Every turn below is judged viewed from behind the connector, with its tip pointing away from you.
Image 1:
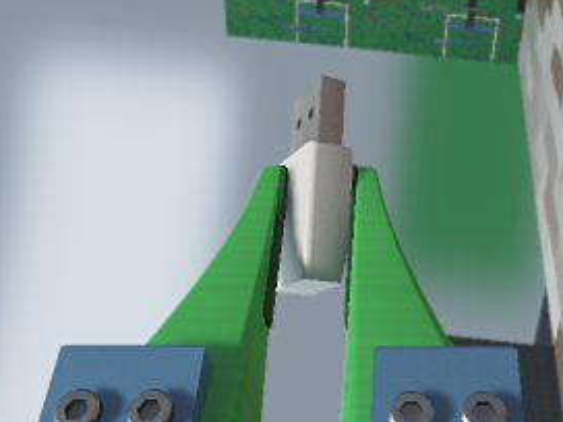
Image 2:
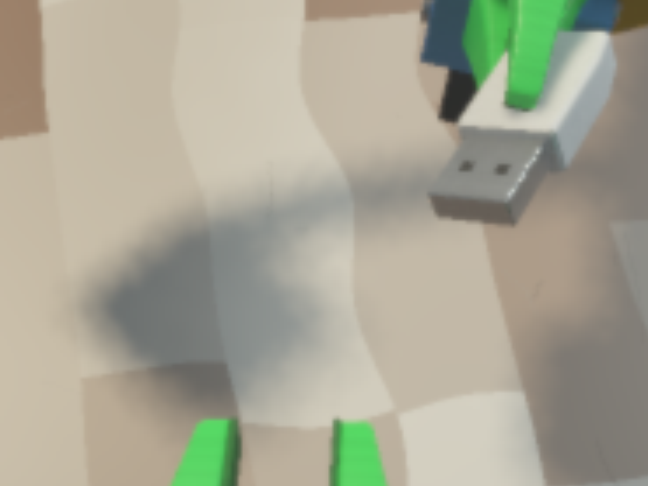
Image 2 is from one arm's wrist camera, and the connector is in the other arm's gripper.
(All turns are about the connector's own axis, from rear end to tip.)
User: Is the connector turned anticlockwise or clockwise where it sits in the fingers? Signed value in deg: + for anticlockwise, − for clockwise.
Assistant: -29
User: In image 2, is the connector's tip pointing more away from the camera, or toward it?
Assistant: toward
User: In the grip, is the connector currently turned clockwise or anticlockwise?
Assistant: clockwise
